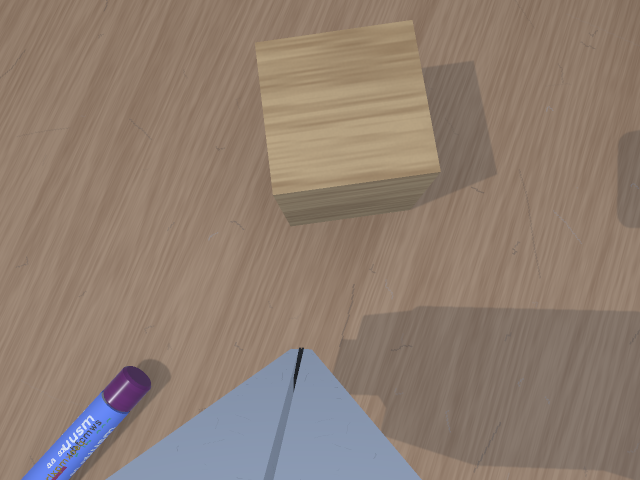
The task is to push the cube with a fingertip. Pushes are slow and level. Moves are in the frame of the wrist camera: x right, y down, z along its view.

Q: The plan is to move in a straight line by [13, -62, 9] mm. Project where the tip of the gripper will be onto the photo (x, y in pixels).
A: [341, 177]

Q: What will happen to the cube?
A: It slides along with almost no turn.
